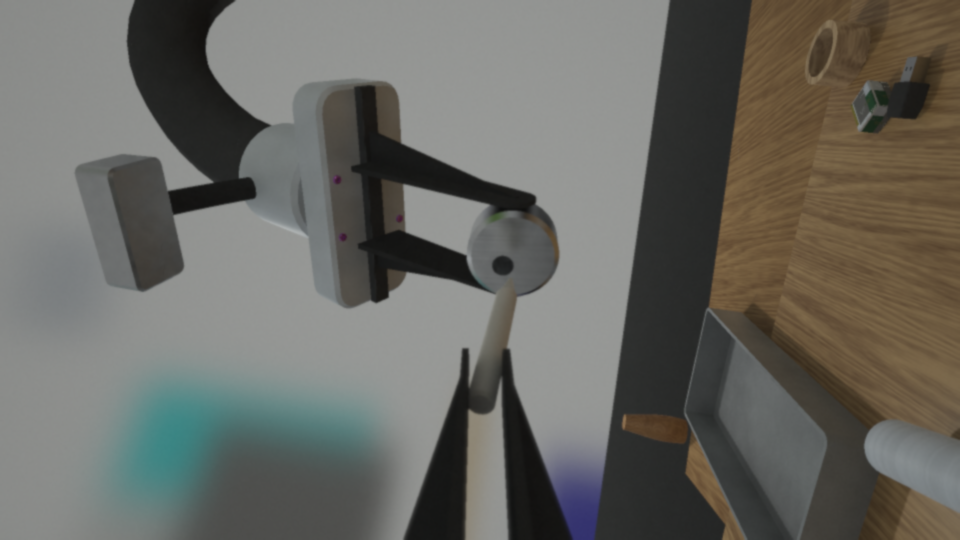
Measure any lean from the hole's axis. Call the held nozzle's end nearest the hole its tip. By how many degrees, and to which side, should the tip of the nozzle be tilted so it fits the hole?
5° to the left

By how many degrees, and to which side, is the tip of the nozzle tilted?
5° to the right

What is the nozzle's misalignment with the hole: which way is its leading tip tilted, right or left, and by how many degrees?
Right, 5 degrees

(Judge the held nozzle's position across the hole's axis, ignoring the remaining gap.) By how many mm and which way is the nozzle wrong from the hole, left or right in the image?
4.0 mm right

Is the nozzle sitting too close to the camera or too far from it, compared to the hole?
Too close

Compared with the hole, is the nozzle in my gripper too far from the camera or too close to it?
It's too close to the camera.

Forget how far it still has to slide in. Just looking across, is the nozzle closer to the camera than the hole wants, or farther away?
closer
